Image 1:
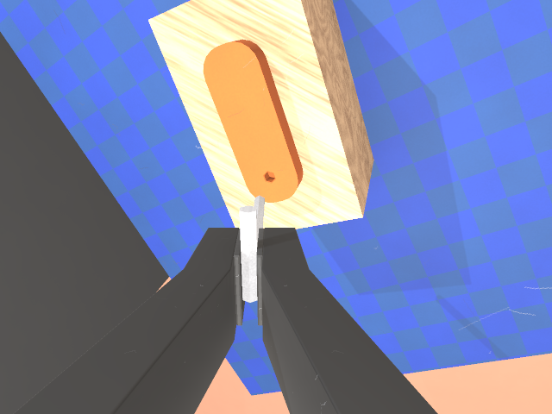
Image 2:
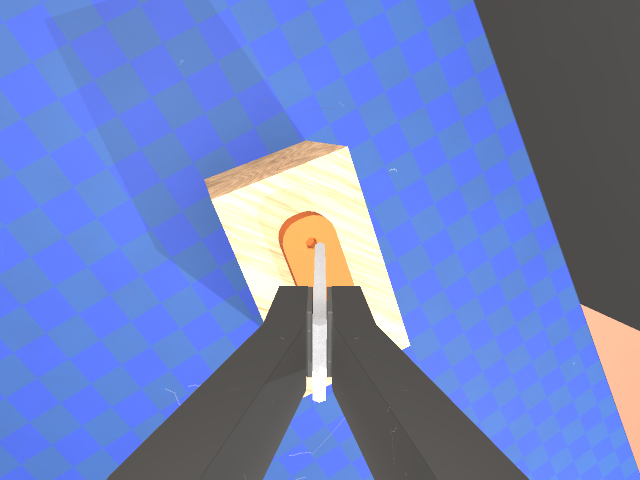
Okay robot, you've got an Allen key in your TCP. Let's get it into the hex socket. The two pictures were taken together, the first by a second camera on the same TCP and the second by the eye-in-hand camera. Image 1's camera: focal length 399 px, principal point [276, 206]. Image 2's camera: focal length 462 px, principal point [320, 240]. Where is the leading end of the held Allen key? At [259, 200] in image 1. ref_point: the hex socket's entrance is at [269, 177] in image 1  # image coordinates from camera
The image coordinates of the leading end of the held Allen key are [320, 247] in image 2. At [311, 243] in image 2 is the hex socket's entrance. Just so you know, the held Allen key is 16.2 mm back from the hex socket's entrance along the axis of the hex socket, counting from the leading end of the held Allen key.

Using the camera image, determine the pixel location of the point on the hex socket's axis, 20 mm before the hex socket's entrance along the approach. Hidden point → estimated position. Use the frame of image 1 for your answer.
[253, 197]
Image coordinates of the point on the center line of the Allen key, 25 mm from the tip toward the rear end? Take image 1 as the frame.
[256, 228]
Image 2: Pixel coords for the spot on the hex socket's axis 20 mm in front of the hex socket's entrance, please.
[325, 256]
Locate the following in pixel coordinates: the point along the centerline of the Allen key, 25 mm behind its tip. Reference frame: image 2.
[319, 273]
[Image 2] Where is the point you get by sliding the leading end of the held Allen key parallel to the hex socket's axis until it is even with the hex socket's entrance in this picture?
[309, 237]
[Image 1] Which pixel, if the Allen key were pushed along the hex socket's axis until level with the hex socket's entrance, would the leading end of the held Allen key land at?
[271, 183]
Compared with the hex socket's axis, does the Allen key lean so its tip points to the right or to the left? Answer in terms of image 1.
left
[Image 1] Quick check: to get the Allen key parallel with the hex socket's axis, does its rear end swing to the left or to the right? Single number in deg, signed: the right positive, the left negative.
-16
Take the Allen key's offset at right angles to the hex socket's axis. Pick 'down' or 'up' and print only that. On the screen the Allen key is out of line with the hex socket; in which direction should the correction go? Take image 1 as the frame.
up
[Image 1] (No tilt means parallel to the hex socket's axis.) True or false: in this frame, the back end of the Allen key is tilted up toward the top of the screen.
True
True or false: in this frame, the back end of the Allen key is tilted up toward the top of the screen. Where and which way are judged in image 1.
True
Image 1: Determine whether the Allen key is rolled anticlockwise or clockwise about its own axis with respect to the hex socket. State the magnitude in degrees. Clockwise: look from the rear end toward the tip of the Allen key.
19° clockwise
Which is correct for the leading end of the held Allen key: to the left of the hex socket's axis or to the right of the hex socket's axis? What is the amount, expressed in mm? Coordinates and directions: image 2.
1.0 mm left
